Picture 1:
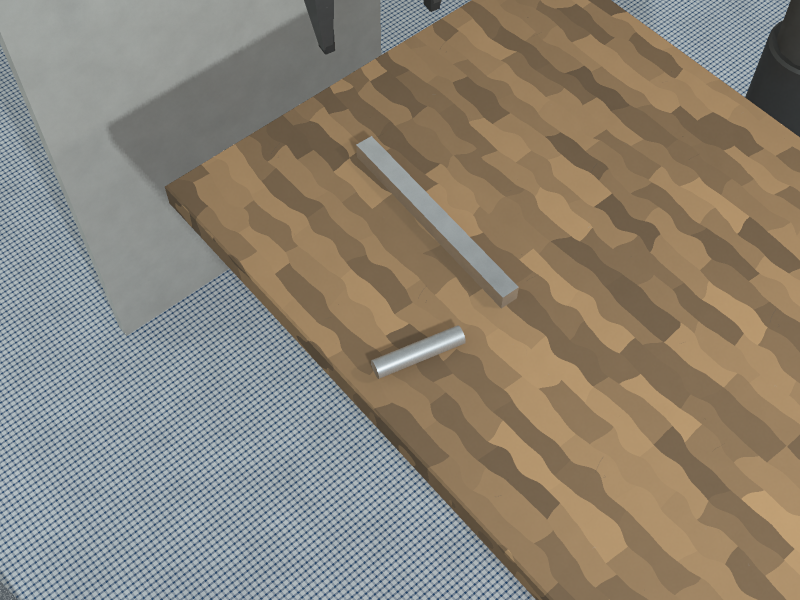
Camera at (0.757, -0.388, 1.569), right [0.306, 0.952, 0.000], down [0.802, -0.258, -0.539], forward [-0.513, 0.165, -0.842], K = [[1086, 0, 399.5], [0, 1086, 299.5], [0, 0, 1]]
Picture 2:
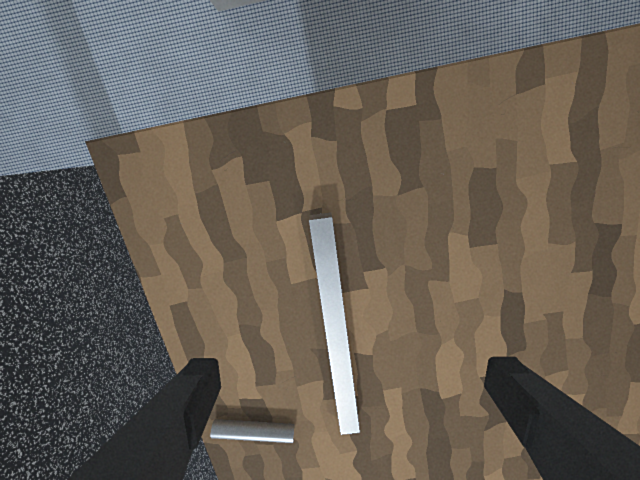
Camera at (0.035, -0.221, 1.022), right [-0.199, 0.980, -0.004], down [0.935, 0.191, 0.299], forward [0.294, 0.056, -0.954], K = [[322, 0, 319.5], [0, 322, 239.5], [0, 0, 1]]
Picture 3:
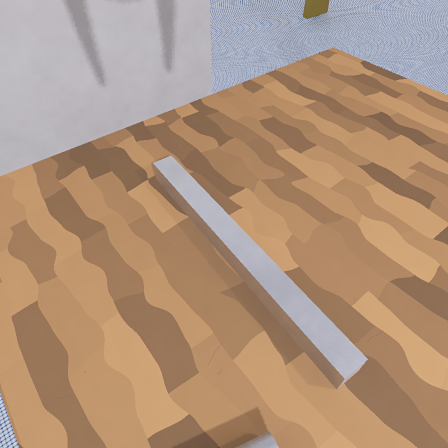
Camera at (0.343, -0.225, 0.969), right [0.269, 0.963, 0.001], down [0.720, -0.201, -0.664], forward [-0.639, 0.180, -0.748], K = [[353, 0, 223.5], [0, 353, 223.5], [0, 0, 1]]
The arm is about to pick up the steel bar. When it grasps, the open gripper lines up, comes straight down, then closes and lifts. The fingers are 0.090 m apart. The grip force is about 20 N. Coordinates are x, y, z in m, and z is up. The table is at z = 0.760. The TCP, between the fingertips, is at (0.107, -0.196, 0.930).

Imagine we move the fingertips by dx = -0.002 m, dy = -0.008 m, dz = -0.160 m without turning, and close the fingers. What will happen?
It swings in the fingers, since they grip too far from its center of mass.

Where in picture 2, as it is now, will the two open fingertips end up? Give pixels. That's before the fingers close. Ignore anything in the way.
(269, 232) and (380, 232)
